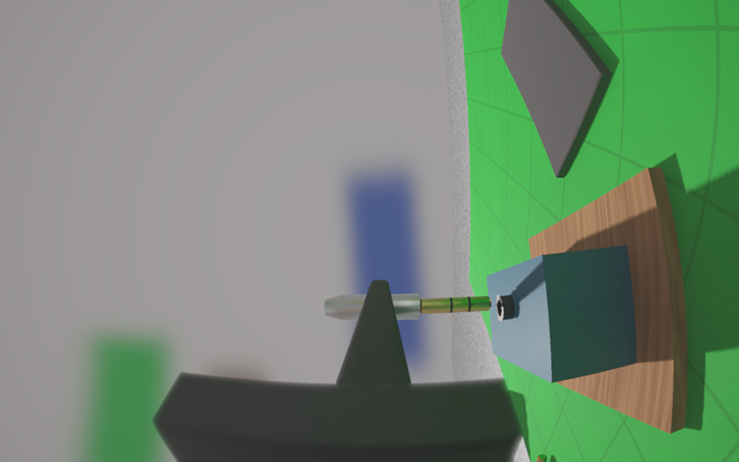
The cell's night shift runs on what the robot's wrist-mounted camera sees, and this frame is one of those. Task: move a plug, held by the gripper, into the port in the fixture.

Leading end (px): (490,303)
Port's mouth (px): (499,308)
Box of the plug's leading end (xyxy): [488, 297, 491, 308]
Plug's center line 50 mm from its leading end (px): (370,307)
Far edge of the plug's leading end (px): (488,303)
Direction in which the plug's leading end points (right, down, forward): [1.00, -0.02, -0.06]
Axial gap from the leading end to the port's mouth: 3.5 mm
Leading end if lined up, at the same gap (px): (491,309)
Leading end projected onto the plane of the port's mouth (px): (498,302)

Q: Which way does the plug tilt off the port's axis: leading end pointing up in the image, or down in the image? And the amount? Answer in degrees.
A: Down, 3 degrees

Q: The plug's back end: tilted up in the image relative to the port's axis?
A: Yes

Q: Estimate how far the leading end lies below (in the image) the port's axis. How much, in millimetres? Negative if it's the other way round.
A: -2.6

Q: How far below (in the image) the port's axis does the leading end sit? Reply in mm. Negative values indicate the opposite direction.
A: -2.6

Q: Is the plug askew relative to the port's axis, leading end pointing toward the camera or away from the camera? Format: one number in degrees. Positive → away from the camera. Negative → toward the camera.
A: +2
